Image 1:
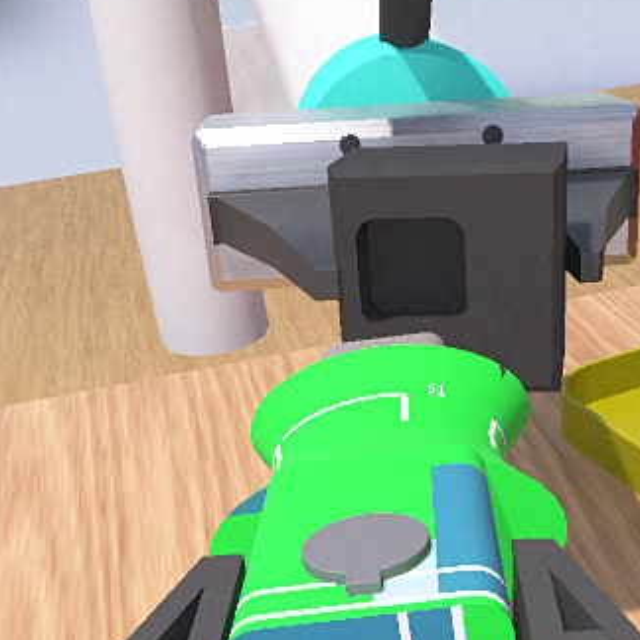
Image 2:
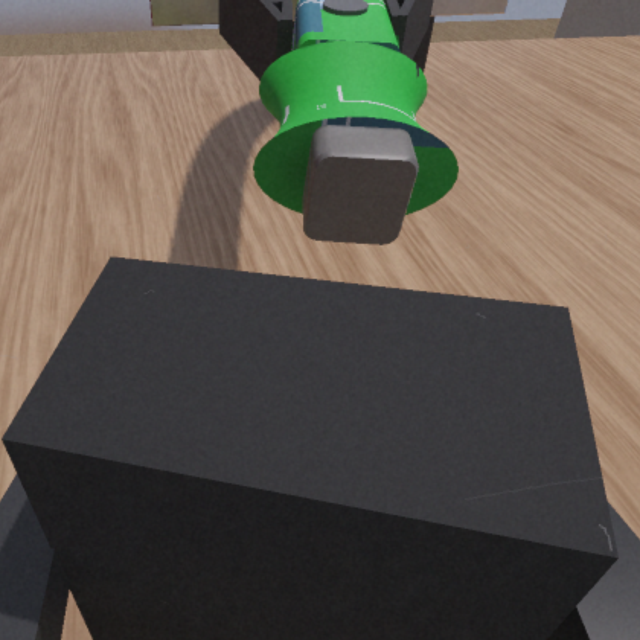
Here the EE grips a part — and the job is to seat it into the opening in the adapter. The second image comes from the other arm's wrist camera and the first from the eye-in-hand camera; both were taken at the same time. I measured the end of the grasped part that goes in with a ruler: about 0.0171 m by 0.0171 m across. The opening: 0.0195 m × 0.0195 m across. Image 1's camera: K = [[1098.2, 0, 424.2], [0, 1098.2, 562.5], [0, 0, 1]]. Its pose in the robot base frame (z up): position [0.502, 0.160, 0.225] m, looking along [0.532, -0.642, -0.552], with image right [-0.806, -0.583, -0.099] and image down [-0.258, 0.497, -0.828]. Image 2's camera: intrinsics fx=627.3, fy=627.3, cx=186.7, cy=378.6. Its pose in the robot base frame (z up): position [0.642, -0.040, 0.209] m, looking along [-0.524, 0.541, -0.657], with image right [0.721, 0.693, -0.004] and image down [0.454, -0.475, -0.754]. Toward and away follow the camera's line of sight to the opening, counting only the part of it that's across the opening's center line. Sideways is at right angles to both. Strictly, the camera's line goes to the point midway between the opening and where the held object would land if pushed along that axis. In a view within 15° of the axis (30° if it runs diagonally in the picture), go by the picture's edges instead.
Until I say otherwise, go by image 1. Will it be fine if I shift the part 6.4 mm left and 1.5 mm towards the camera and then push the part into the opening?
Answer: No. Tilt the part's tail end 8° left and 5° away from the camera, pivoting on its tip. Twist it 4° clockwise, as seen from its tail end. Then make that move, and push it straight in.
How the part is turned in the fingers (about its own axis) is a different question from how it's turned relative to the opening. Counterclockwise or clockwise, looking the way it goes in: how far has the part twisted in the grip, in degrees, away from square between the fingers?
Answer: counterclockwise, 4 degrees
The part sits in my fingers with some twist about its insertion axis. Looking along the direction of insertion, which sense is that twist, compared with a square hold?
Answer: Counterclockwise
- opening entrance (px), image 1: (411, 274)
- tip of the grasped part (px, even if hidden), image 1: (389, 395)
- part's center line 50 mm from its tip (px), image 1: (386, 563)
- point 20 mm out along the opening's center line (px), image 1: (392, 303)
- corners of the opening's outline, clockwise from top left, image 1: (354, 219), (464, 216), (467, 327), (362, 328)
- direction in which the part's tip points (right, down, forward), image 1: [-0.02, -0.47, 0.88]
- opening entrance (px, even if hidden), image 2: (364, 409)
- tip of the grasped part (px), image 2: (358, 203)
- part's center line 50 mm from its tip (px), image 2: (341, 84)
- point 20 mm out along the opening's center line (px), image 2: (377, 297)
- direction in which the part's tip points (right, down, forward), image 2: [-0.11, 0.72, -0.68]
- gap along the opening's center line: 50.9 mm
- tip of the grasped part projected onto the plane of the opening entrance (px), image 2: (319, 429)
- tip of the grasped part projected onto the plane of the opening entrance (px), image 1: (438, 300)
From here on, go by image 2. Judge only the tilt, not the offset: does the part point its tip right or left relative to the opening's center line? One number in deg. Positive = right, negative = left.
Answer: 9
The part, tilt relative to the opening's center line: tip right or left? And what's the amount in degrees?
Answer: right, 9°
